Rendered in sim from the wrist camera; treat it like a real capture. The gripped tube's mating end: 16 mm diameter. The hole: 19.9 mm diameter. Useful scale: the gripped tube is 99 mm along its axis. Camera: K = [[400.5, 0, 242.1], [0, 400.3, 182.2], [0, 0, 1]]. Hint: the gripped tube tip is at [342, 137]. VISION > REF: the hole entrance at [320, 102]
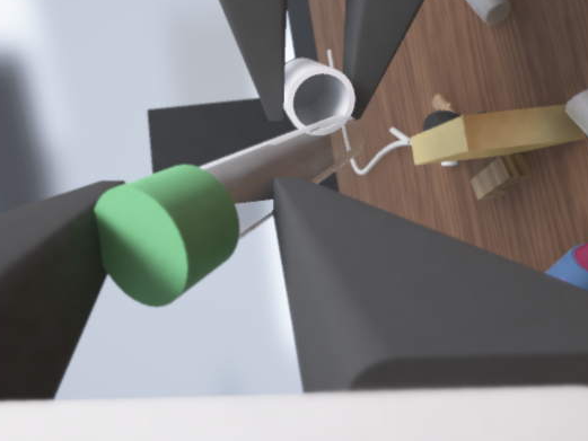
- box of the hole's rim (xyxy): [293, 73, 348, 129]
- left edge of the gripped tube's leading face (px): [322, 135]
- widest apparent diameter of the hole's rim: 58 px
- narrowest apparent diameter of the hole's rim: 54 px
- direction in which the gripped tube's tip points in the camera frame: [0.52, -0.26, 0.82]
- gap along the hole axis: 6 mm
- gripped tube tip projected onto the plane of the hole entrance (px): [338, 132]
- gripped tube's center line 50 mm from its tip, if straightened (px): [396, 191]

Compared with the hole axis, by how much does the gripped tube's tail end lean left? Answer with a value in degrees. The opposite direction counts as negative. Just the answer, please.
32

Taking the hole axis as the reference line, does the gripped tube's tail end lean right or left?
left

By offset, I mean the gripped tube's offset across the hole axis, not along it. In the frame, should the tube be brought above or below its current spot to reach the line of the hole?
Above

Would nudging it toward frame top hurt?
No

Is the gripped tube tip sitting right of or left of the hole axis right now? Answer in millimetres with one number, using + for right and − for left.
7

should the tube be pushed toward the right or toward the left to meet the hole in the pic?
toward the left

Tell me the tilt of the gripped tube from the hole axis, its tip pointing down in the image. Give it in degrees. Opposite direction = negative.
3

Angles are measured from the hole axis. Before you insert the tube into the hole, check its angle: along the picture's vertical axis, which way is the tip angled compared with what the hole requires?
Down
